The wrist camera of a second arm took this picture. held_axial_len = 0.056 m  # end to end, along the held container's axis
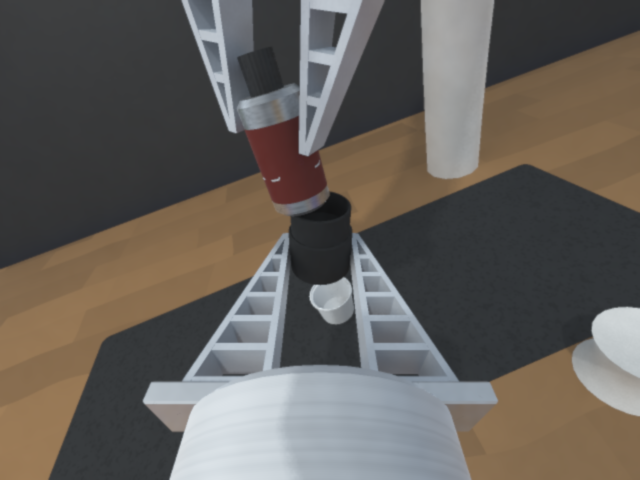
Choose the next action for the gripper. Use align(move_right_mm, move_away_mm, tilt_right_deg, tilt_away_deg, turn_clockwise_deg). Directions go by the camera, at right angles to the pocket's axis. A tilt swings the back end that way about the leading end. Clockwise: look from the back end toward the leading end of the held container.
align(7.4, 3.5, 14, -6, 0)
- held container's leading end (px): (303, 204)
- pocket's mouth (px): (320, 205)
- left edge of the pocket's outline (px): (292, 205)
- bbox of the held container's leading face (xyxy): [281, 193, 325, 216]
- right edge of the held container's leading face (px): (326, 198)
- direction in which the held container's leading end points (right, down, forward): [0.25, 0.81, 0.53]
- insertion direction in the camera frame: [0.00, 0.78, 0.63]
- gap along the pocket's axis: 3 mm
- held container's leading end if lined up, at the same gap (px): (320, 199)
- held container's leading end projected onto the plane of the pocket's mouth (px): (303, 209)
